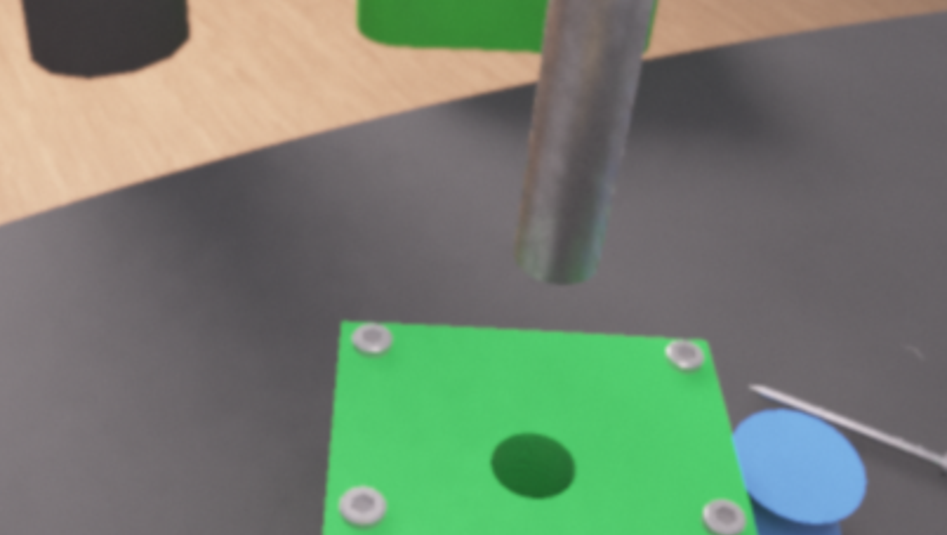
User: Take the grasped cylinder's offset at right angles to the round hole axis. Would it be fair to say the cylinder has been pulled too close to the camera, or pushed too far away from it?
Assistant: pushed

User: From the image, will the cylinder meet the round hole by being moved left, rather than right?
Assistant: No

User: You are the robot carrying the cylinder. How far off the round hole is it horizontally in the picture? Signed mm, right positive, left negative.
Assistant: -2.9 mm

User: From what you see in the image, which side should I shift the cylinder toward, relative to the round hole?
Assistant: The right
